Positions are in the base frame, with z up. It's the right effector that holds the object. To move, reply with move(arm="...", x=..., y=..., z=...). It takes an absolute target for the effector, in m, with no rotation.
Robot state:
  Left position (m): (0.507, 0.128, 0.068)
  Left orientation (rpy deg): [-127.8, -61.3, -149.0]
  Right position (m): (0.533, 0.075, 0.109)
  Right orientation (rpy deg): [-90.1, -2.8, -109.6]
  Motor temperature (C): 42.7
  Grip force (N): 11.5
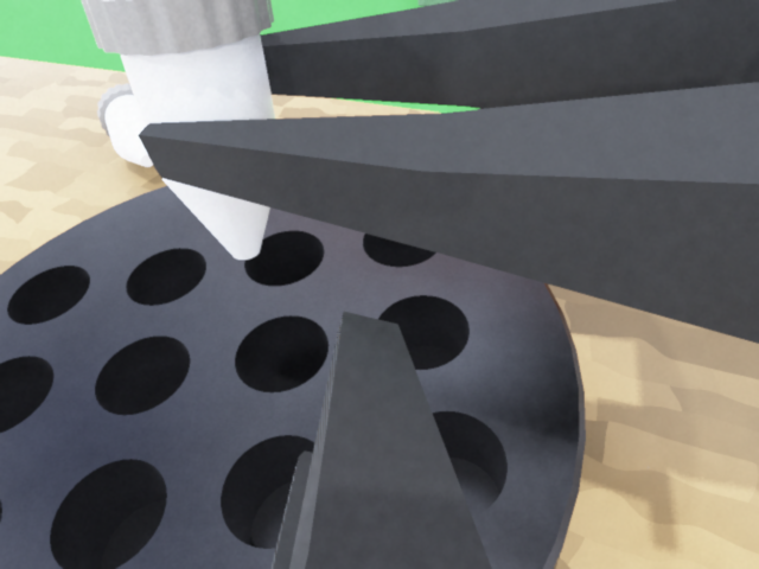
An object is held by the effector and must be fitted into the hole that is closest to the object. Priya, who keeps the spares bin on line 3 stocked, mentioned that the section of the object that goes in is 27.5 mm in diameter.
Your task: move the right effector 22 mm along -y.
move(arm="right", x=0.533, y=0.053, z=0.109)
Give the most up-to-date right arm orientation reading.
[-90.1, -2.8, -109.6]
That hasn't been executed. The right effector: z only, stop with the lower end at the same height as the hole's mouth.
move(arm="right", x=0.533, y=0.075, z=0.066)
